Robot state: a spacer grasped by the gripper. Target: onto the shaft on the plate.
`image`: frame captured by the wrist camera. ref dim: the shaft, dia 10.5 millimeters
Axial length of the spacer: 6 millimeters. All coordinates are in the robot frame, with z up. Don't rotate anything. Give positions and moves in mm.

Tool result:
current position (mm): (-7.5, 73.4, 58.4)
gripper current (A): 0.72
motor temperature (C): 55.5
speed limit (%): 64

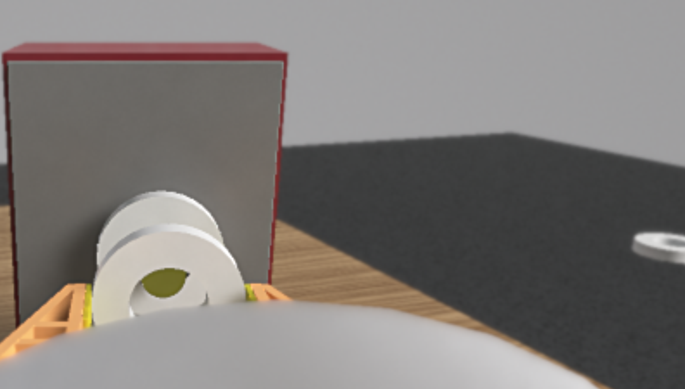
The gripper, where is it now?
(-7.5, 73.4, 58.4)
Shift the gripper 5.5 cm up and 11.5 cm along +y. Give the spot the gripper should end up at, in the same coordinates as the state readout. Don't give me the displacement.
(-7.5, 188.4, 113.4)
